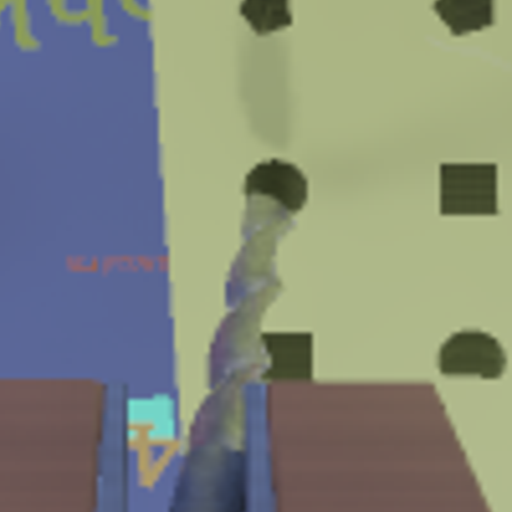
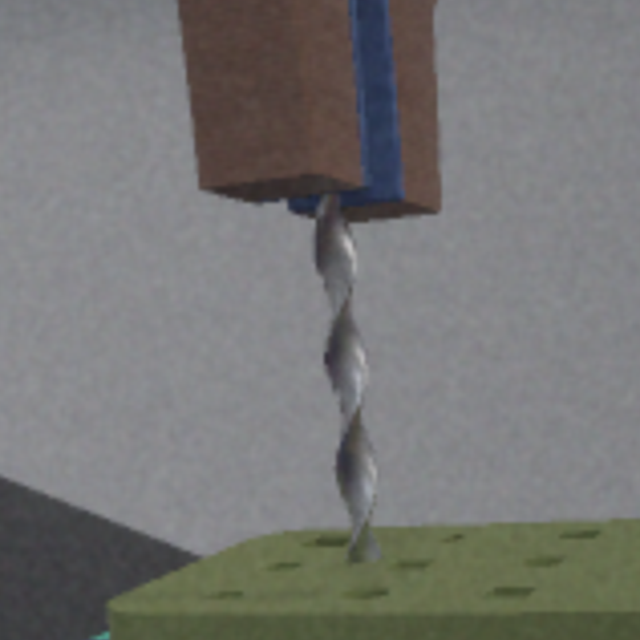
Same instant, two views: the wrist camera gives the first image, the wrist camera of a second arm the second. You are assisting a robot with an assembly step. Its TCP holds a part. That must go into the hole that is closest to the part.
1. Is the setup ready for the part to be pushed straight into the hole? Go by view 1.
Yes. It's lined up and straight, so push it straight in.
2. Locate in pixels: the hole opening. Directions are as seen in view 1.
[275, 189]
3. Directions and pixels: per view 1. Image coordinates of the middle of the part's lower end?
[271, 210]
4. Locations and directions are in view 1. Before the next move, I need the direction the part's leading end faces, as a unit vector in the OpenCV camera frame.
[0.13, -0.33, 0.94]
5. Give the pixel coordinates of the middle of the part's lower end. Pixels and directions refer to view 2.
[363, 560]
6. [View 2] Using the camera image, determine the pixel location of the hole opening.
[363, 593]
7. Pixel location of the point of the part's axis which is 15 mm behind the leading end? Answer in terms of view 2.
[347, 371]
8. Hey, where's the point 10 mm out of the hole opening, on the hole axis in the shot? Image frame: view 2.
[354, 468]
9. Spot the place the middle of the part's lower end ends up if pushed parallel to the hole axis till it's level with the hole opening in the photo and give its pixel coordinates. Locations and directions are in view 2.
[366, 594]
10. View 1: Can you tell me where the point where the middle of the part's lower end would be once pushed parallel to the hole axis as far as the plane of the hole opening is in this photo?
[275, 192]
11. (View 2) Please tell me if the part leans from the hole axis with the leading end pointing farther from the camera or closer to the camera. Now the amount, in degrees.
0.1 degrees closer
